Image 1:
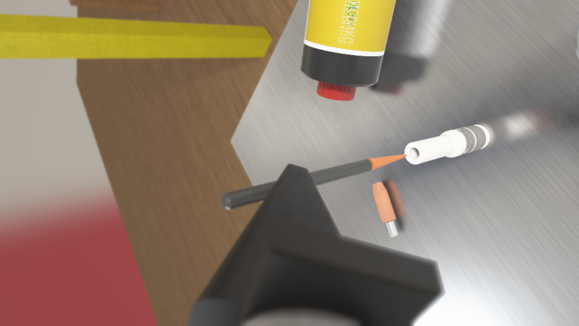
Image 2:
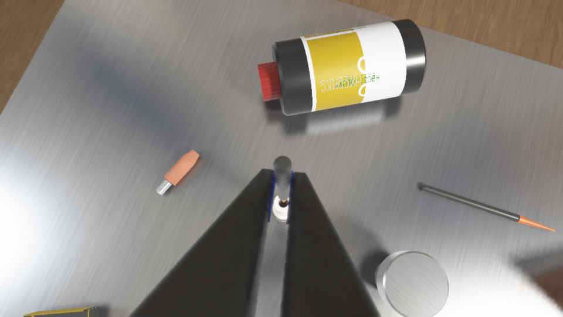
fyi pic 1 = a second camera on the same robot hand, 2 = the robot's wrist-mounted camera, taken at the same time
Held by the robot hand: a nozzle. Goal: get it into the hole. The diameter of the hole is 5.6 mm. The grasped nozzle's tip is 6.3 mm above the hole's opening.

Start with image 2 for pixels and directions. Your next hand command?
It's lined up and straight, so slide it straight in.
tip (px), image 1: [406, 155]
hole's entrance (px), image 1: [414, 153]
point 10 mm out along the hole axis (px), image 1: [400, 156]
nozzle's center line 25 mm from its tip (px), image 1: [369, 164]
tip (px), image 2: [283, 201]
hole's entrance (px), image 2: [283, 202]
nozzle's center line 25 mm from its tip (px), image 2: [283, 195]
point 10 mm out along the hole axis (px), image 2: [283, 200]
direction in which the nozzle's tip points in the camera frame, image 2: [0.01, 0.23, 0.97]
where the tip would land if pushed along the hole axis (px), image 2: [283, 202]
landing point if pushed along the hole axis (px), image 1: [414, 153]
